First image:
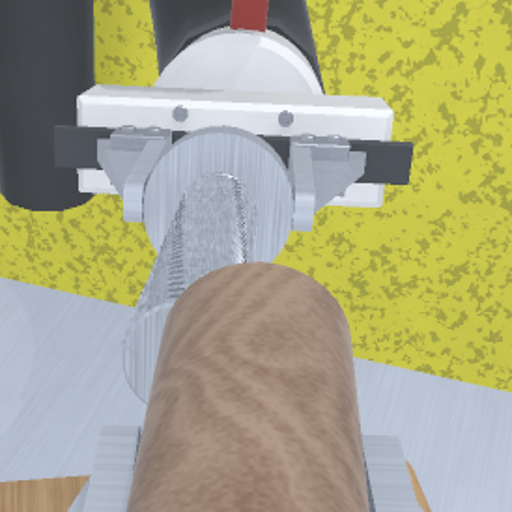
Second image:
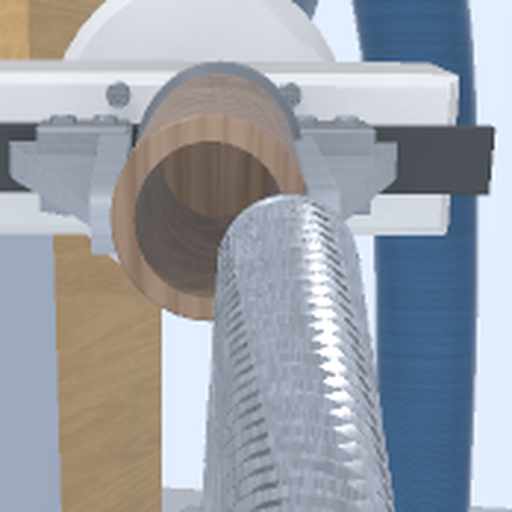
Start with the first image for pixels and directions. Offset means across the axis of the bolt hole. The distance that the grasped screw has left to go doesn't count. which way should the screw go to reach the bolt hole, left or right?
right
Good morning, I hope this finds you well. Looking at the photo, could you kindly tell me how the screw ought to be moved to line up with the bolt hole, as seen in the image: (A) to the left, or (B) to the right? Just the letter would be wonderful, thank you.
B
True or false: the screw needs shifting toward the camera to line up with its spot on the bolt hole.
True
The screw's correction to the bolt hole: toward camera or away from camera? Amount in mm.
Toward camera, 5 mm.
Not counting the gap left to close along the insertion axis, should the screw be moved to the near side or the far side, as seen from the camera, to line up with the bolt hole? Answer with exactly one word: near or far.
near
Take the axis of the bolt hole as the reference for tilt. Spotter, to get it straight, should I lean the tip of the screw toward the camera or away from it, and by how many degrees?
Away from the camera, 11°
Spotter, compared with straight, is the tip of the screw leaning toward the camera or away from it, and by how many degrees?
Toward the camera, 11°
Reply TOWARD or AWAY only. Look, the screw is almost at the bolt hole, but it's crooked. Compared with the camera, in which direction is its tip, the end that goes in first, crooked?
TOWARD
